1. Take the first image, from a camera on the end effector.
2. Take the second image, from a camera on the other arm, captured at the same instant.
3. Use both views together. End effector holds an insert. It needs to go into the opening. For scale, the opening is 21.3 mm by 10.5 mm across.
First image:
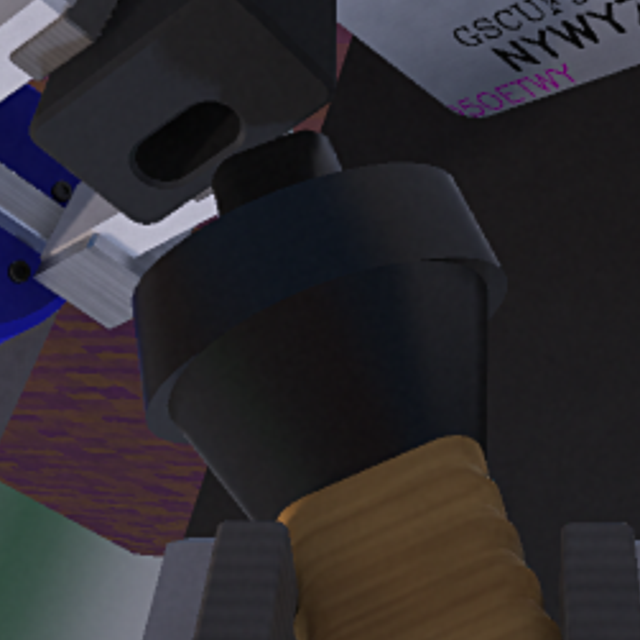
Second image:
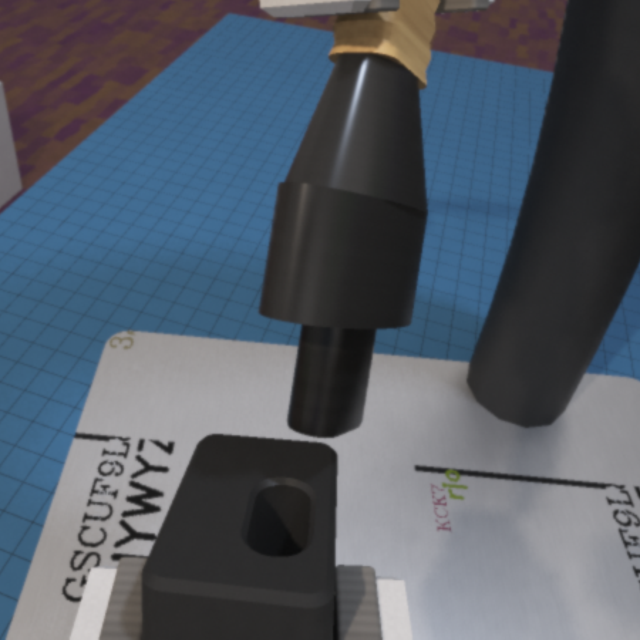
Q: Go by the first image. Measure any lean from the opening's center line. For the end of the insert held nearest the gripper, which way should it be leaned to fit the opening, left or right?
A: left
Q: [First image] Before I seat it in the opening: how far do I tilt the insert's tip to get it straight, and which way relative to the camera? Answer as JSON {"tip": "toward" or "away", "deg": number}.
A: {"tip": "toward", "deg": 5.4}
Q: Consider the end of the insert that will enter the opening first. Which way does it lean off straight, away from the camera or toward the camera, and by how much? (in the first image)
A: Away from the camera, 5.4°
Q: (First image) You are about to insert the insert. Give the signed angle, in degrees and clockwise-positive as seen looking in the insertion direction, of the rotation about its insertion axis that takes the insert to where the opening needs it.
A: -25.7°
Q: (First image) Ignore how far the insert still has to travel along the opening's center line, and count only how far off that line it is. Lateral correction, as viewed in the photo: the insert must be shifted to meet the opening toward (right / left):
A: Left
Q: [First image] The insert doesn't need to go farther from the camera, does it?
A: Yes, it does.
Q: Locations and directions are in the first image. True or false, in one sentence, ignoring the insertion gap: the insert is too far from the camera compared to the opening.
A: False, it is not too far from the camera.
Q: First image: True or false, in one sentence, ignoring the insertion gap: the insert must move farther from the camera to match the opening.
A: True, it must move farther from the camera.
